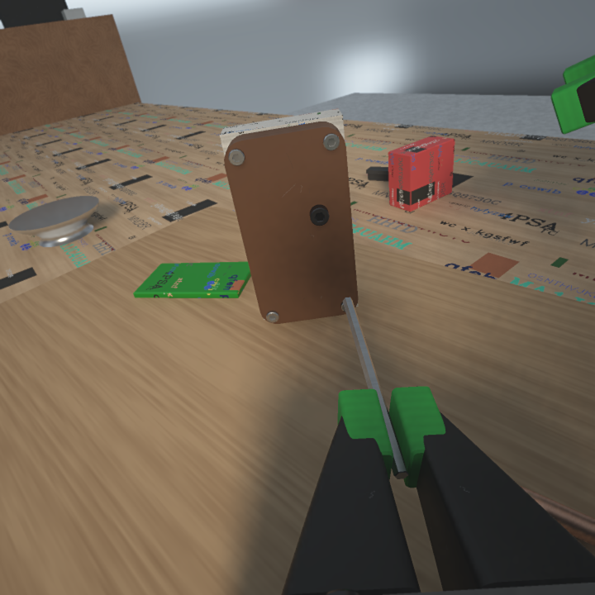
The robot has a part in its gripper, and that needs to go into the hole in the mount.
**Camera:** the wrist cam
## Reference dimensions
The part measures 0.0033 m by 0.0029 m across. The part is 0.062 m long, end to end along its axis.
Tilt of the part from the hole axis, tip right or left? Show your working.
Tip at [347, 300]
50 mm back along its center line: [386, 427]
If it were straight, that would be at [377, 420]
The difference has a component of 7.9 px right
At about 4.28 px/mm, that's 7.9 / 4.28 = 1.8 mm
Its back end leans asin(1.8 / 50) = 2° that way, so its tip points left
Final answer: Left

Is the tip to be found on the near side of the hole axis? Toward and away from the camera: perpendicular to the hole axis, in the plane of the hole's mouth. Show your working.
Tip at [347, 300], hole at [319, 217]
Gap along the axis ≈ 44.4 mm
Pushed straight in, it lands at [332, 241]
Its miss has a component of 27.1 px to the far side
Scale that way ≈ 2.2 px/mm
Offset = 27.1 / 2.2 = 12.3 mm
Final answer: No

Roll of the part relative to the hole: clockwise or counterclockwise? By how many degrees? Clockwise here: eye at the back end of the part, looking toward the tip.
Hard to tell from this view: probably between 21° clockwise and 10° counterclockwise. A closer look or another angle would help.

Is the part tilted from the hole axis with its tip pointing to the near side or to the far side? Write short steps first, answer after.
Tip at [347, 300]
50 mm back along its center line: [386, 427]
If it were straight, that would be at [377, 420]
The difference has a component of 9.9 px to the far side
At about 2.77 px/mm, that's 9.9 / 2.77 = 3.6 mm
Its back end leans asin(3.6 / 50) = 4° that way, so its tip points to the near side
Final answer: Near side

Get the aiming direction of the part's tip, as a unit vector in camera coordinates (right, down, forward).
[-0.09, -0.60, 0.80]

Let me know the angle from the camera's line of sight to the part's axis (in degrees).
39°
